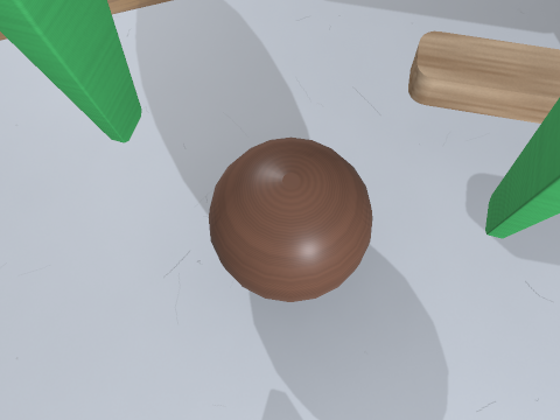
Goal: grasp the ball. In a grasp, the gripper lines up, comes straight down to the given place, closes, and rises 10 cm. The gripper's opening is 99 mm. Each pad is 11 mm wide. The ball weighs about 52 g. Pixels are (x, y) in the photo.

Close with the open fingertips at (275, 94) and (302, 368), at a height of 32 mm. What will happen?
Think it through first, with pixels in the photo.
Way in: clear.
The fingers overlap it by 23 mm from their tips.
Width at the pads: 53 mm
Once gripped, the pads press on it about 10° from head-on.
Weight: about 52 g
Center of mass: (290, 219), 1 mm horizontally from the middle of where it's gripped
The pads can hold that.
Answer: It's held firmly, and lifts cleanly.
